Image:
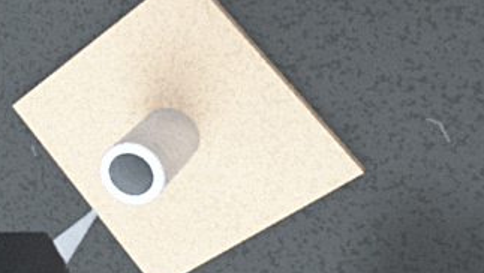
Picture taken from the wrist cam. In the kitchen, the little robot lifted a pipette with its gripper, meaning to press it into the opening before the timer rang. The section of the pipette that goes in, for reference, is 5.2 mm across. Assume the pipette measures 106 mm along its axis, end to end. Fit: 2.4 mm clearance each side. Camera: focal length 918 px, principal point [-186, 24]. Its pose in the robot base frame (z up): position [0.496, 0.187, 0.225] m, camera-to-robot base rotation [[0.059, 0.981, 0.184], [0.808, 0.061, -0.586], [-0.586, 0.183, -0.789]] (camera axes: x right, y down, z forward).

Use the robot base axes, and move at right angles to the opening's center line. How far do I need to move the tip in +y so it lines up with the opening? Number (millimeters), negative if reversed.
2

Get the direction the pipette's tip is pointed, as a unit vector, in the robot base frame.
[-0.01, -0.02, -1.00]

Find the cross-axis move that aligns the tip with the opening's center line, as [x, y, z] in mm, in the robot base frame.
[-2.7, 1.9, 0.0]

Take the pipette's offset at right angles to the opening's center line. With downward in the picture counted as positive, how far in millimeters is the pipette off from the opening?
+3 mm

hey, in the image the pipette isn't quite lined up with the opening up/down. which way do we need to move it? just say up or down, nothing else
up

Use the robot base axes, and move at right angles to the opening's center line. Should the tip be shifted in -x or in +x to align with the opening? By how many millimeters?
3 mm -x

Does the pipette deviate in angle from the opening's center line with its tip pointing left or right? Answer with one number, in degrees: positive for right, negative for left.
-1

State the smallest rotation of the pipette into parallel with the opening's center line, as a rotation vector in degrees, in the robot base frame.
[1, -1, 0]

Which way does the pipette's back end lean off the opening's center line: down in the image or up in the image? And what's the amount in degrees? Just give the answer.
1° down
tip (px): [95, 211]
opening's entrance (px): [130, 174]
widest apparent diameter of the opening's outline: 49 px
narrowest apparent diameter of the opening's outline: 41 px
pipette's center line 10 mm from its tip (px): [79, 229]
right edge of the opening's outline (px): [154, 179]
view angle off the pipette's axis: 29°
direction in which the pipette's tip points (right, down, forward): [0.57, -0.20, 0.80]
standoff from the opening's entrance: 17 mm
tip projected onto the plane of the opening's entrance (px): [122, 185]
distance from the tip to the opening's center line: 3 mm
